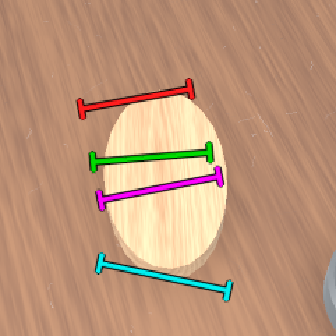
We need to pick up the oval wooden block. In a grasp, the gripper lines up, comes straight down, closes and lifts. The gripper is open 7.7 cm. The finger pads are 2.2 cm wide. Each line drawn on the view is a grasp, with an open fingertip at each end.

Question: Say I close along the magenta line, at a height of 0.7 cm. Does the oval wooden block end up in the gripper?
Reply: No.
